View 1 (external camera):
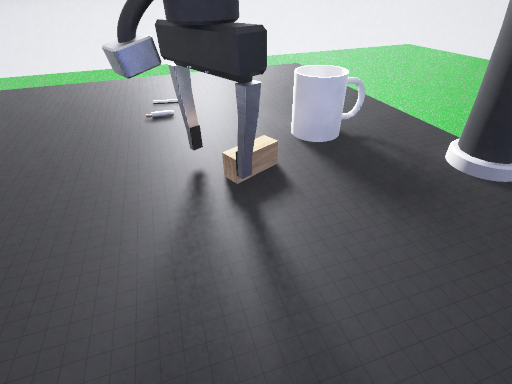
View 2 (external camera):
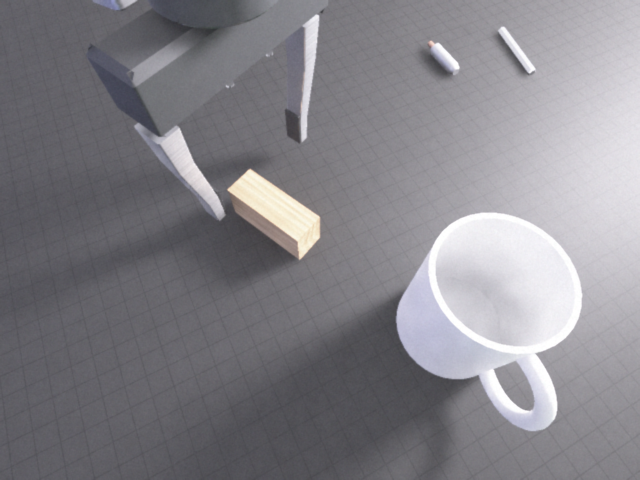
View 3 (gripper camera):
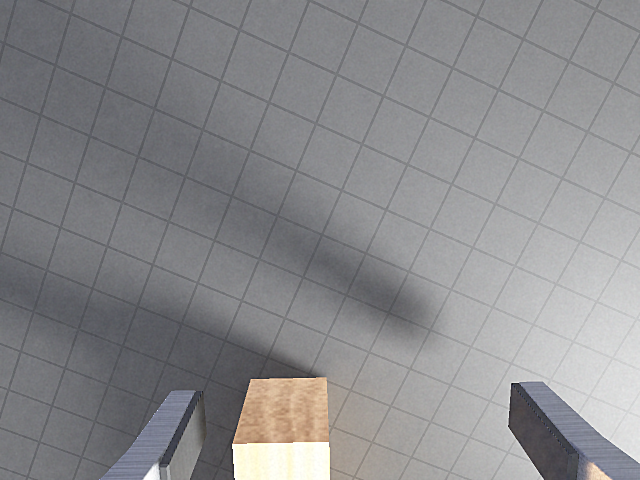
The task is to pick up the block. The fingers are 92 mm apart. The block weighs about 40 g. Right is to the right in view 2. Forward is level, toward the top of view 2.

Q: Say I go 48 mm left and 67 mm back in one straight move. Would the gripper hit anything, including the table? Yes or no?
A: Yes
